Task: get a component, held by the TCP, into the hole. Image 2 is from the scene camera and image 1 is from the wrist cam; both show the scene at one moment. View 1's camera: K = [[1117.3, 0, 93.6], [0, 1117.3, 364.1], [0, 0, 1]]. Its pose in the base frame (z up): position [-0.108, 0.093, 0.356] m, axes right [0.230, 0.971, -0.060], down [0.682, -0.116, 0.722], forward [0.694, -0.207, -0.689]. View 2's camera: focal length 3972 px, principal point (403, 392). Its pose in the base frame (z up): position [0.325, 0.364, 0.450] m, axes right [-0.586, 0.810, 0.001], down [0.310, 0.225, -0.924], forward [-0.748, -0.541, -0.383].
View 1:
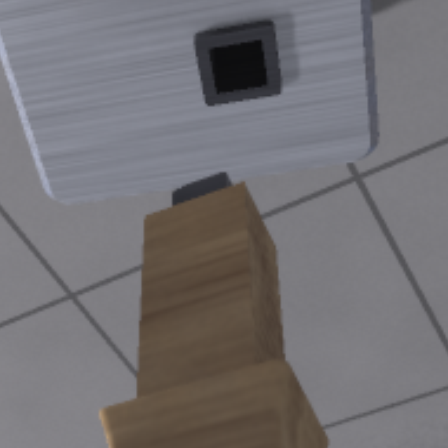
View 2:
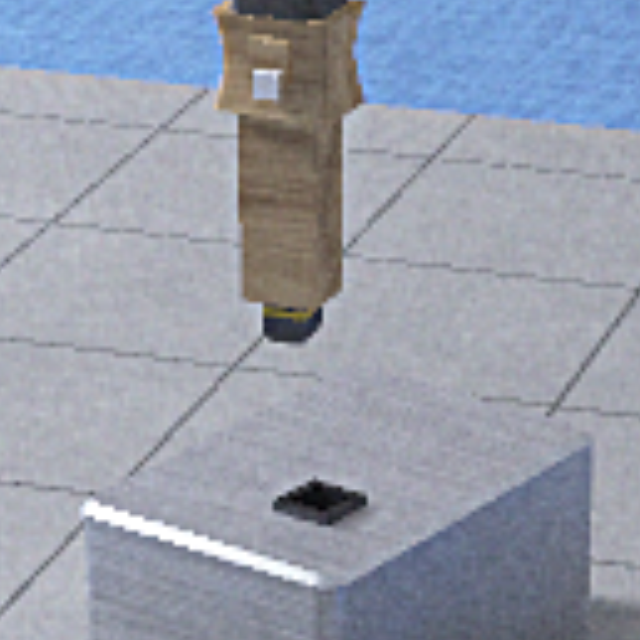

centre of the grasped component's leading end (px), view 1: (210, 194)
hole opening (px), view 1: (238, 67)
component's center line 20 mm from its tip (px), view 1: (212, 335)
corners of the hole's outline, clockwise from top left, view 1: (208, 48), (261, 39), (268, 85), (216, 94)
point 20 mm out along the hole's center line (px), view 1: (244, 175)
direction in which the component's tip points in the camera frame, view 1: [0.06, -0.72, 0.69]
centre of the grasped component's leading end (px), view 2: (292, 337)
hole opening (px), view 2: (320, 498)
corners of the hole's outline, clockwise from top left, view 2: (287, 500), (315, 485), (352, 496), (324, 511)
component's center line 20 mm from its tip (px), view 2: (291, 186)
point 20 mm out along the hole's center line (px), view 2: (318, 351)
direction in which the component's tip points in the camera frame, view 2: [0.00, 0.92, 0.38]
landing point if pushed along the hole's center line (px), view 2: (294, 493)
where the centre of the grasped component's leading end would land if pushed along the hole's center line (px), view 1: (208, 78)
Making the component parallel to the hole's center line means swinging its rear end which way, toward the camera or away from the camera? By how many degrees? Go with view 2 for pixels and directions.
0 degrees
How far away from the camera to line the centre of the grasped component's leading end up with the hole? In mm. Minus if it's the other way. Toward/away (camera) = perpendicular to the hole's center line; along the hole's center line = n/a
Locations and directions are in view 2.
-1.6
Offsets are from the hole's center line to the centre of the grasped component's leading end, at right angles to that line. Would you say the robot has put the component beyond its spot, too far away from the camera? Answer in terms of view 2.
Yes
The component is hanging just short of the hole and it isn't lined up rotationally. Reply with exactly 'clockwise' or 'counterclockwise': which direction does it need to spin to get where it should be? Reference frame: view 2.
clockwise
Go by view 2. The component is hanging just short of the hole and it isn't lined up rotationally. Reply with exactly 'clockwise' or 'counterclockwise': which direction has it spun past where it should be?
counterclockwise
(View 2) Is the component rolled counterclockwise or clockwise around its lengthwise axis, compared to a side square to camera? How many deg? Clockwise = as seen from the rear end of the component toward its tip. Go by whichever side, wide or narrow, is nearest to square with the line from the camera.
Unclear from this view: somewhere between 65 degrees clockwise and 14 degrees clockwise. I'd look again from closer, or from another side.
